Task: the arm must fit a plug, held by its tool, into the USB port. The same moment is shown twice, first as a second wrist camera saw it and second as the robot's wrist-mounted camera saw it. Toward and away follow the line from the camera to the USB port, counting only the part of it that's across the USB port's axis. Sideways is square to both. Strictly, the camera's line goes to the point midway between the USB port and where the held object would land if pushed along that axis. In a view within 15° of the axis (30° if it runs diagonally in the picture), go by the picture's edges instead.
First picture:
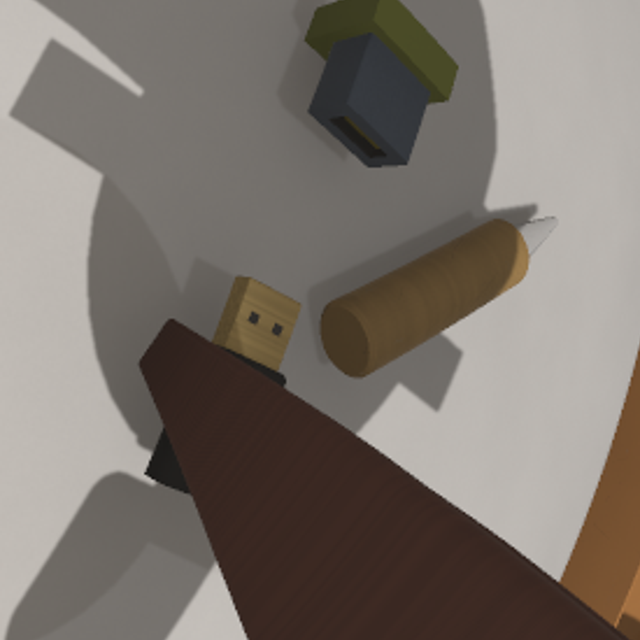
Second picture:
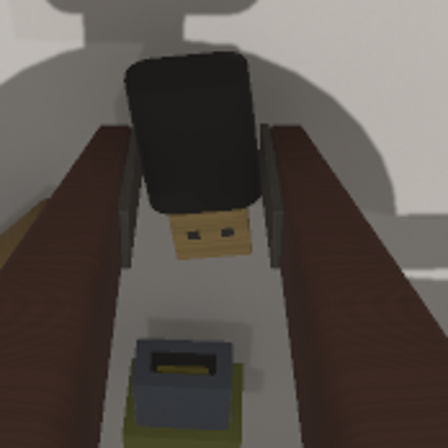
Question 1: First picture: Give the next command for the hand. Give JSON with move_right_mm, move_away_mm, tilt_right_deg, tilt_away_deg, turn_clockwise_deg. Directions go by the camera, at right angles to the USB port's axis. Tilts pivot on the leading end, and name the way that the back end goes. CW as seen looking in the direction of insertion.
{"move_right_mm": 4.1, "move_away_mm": 3.3, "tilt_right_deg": -5, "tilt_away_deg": -5, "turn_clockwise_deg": 3}
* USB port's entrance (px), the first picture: (358, 137)
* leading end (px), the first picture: (269, 289)
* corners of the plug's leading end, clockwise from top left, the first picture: (235, 275), (250, 276), (303, 304), (287, 302)
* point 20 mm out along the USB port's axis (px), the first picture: (320, 235)
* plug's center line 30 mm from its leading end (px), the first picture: (202, 462)
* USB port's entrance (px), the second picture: (183, 363)
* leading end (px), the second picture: (214, 248)
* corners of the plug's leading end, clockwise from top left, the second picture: (177, 241), (251, 234), (252, 255), (177, 261)
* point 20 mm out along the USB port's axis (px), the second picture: (182, 298)
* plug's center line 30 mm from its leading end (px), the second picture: (190, 101)
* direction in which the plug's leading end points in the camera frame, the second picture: [0.12, 0.84, 0.52]
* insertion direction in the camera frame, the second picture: [-0.01, 0.84, 0.54]
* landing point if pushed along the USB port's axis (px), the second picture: (211, 364)
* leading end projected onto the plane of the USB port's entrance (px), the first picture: (340, 120)

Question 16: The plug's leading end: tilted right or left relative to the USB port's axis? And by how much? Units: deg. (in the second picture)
right, 7.3°

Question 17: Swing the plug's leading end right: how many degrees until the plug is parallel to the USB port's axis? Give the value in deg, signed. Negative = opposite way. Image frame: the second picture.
-7.3
